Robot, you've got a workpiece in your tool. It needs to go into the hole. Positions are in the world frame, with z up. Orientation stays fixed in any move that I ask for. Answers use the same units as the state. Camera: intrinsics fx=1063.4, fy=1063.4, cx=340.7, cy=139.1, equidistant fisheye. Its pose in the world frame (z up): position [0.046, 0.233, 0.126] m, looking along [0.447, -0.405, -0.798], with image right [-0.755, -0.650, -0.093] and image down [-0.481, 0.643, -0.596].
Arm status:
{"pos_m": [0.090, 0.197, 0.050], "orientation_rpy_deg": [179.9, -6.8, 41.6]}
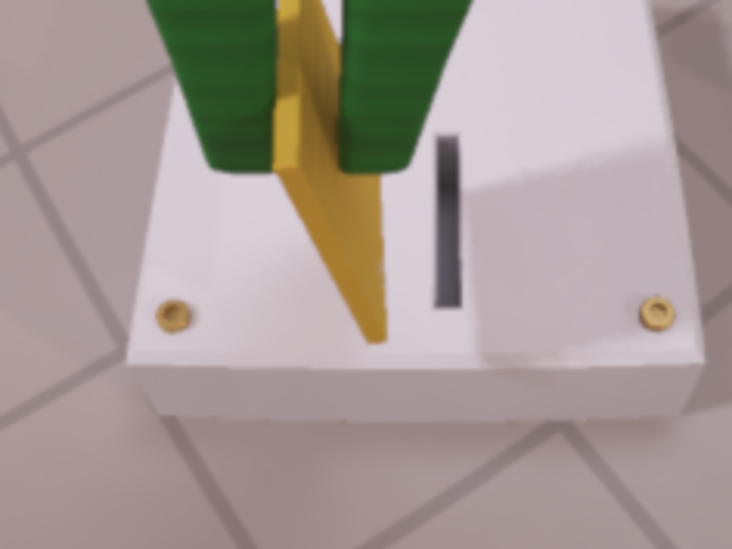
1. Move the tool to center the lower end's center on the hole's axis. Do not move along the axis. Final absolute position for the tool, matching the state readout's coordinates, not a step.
[0.091, 0.184, 0.050]
